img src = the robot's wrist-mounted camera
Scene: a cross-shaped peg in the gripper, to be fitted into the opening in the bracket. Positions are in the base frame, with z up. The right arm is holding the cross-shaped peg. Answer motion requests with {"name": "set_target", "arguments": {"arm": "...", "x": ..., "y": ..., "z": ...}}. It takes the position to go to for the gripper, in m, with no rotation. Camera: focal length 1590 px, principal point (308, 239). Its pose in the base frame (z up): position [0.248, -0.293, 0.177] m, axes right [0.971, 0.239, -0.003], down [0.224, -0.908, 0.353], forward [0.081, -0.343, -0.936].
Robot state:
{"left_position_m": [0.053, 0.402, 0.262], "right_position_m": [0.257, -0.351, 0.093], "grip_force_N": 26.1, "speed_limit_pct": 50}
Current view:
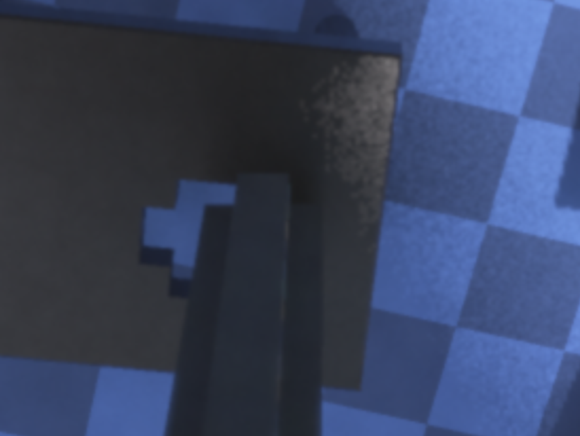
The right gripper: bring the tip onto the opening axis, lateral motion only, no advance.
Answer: {"name": "set_target", "arguments": {"arm": "right", "x": 0.252, "y": -0.356, "z": 0.093}}
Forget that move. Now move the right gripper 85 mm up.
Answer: {"name": "set_target", "arguments": {"arm": "right", "x": 0.257, "y": -0.351, "z": 0.178}}
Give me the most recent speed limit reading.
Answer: 50%
